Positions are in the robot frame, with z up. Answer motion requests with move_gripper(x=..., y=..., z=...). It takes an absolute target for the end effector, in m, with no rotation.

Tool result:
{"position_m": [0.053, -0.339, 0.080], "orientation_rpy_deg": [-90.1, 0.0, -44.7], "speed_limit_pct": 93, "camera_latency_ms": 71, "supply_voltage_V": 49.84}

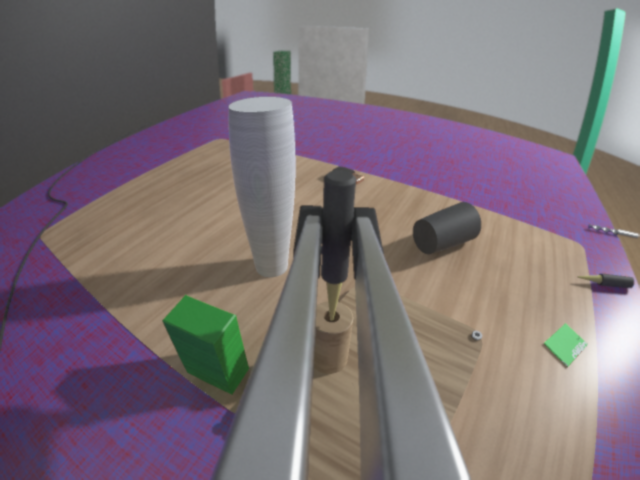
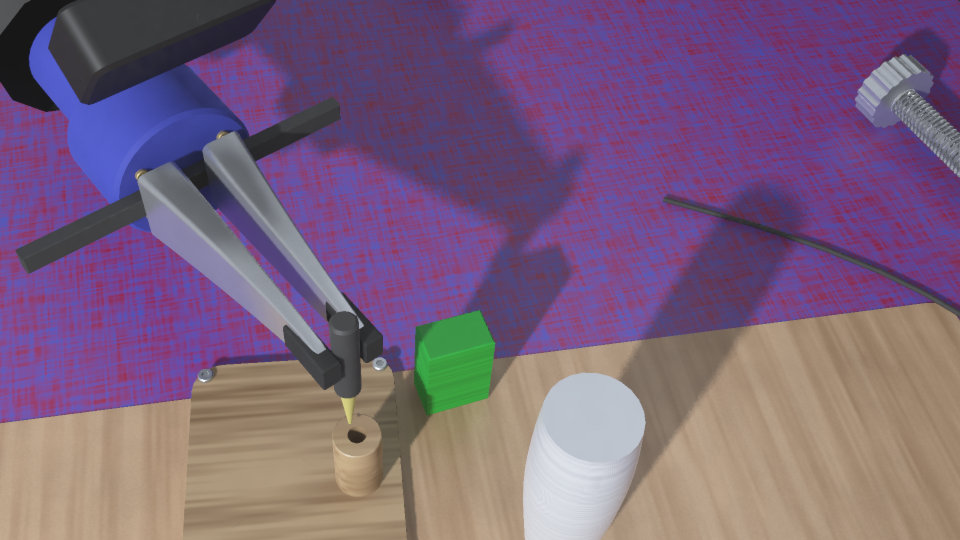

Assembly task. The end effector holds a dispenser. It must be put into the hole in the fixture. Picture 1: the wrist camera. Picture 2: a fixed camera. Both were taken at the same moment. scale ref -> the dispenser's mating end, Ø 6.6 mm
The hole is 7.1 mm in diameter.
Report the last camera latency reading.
71 ms
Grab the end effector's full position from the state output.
[0.053, -0.339, 0.080]
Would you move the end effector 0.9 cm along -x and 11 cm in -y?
move_gripper(x=0.044, y=-0.449, z=0.080)
